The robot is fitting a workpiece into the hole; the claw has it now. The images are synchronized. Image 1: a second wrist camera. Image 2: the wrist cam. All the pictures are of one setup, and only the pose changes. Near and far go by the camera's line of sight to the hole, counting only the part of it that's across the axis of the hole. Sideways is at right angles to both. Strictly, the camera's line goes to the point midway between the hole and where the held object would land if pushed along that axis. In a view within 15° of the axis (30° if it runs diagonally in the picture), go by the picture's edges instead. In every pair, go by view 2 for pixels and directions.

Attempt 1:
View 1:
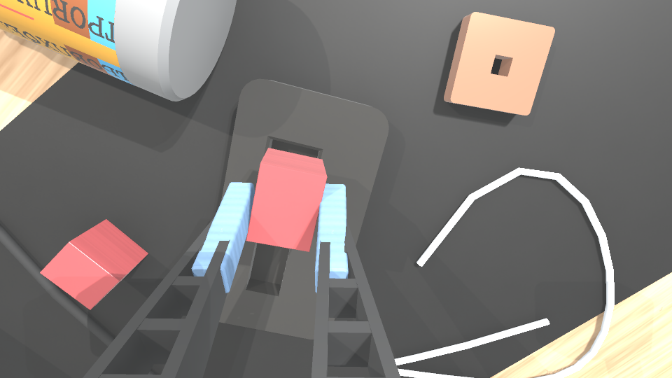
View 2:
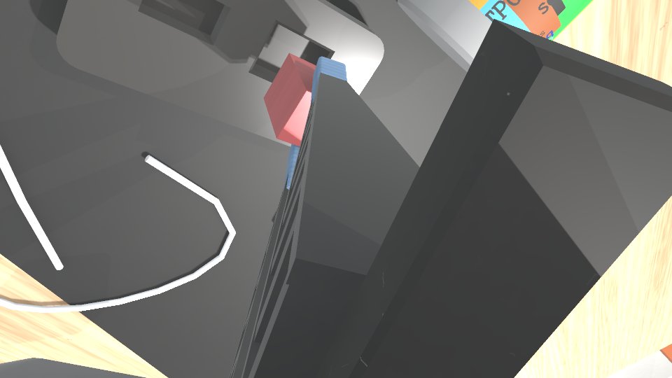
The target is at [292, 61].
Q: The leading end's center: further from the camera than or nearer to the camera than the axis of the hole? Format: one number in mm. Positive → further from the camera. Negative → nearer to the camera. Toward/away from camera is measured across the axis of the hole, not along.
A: 1.8
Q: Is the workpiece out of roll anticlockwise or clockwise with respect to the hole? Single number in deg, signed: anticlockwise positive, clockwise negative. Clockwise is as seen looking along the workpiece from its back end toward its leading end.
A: 1
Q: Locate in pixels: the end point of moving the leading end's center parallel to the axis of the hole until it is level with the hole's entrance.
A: [292, 66]

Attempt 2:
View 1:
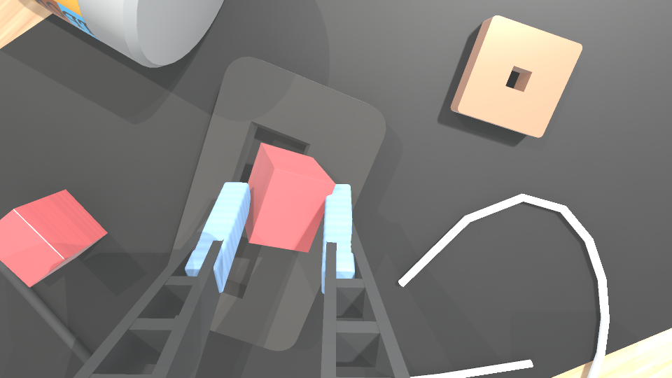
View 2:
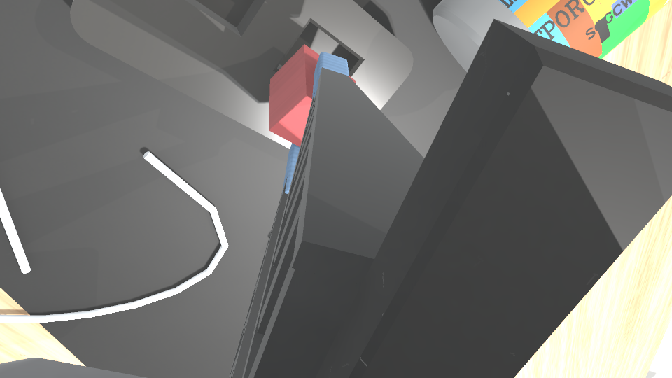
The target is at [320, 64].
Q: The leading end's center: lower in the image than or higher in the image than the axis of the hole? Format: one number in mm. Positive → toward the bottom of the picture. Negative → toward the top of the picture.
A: 2.3
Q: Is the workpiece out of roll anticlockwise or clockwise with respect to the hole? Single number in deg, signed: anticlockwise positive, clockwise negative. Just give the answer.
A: 1
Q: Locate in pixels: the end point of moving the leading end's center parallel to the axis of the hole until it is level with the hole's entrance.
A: [308, 72]

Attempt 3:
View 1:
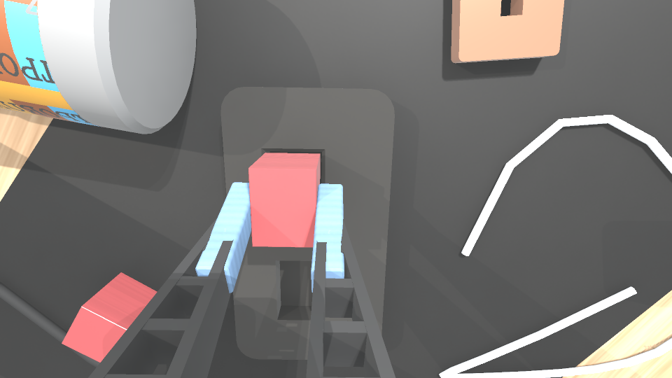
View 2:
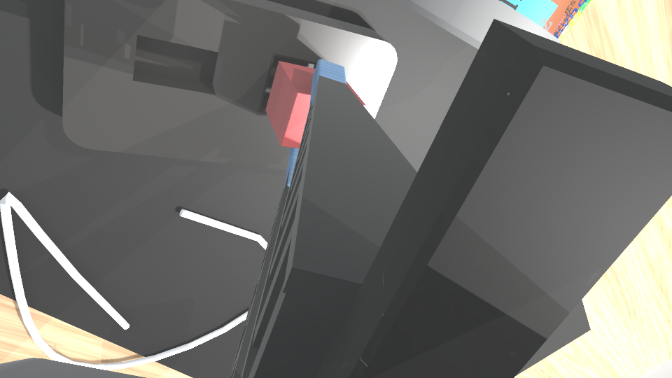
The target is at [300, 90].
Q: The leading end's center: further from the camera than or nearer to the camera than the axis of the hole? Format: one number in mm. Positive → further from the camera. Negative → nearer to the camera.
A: 0.3
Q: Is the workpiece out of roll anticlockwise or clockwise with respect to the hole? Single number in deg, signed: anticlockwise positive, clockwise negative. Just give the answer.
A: 0
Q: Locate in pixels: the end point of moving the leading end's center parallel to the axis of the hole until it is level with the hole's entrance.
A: [301, 90]

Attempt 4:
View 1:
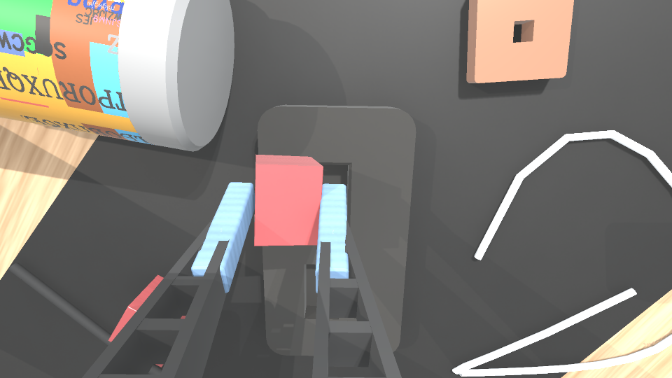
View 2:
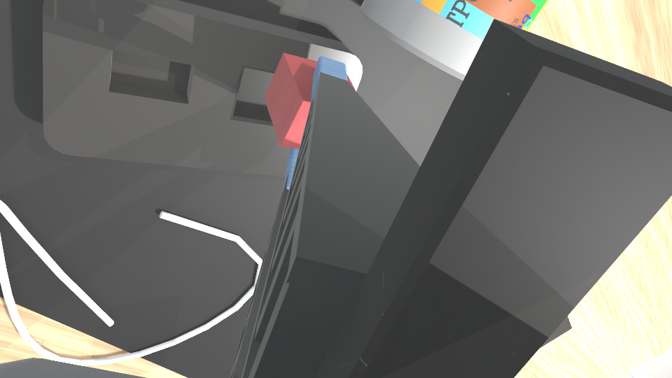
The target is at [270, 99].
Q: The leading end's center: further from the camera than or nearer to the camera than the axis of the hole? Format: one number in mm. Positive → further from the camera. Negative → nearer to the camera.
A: -5.9
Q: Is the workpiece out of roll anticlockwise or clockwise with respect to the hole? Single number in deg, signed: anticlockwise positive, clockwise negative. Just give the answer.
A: -3
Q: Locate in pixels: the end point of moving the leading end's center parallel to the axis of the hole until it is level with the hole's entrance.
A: [295, 69]
